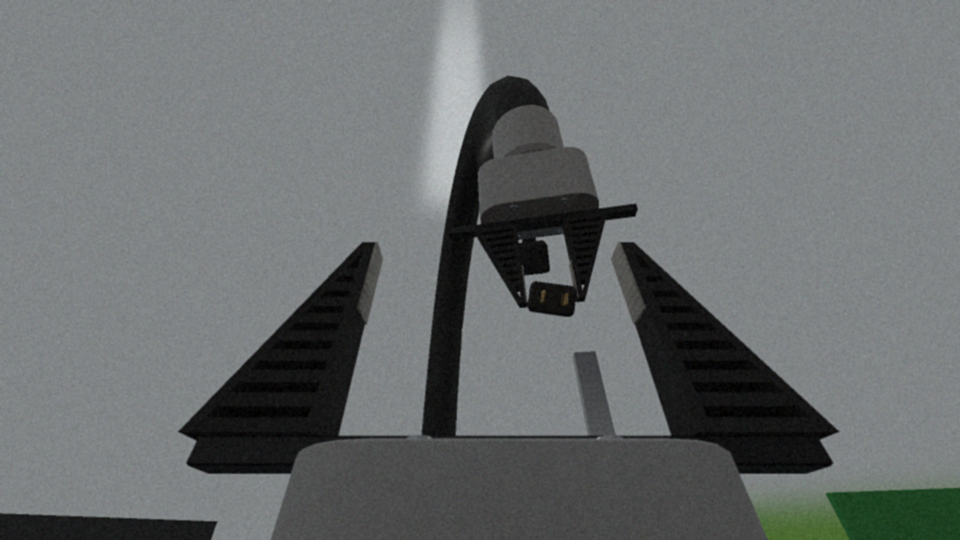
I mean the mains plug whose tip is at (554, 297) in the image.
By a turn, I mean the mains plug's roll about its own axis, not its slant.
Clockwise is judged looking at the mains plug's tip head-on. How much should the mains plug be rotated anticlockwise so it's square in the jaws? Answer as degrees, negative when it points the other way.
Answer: 14

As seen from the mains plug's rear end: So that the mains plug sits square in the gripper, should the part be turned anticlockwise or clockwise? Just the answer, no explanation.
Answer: clockwise
